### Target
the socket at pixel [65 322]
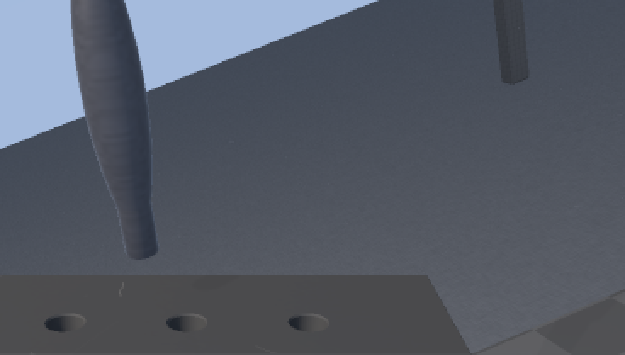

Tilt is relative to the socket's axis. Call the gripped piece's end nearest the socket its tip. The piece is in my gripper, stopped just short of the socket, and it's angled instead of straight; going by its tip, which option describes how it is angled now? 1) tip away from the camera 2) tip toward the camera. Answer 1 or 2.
1
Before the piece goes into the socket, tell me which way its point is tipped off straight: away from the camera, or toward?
Away
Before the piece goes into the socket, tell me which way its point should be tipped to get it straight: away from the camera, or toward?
Toward
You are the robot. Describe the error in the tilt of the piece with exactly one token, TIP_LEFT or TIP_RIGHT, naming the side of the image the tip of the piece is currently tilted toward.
TIP_RIGHT
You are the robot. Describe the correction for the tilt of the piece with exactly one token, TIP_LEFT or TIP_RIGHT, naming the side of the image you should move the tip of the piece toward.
TIP_LEFT
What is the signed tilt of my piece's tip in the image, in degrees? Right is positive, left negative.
7°
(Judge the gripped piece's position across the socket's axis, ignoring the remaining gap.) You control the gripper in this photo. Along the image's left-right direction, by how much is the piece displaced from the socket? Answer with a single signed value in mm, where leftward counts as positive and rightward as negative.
-8.8 mm
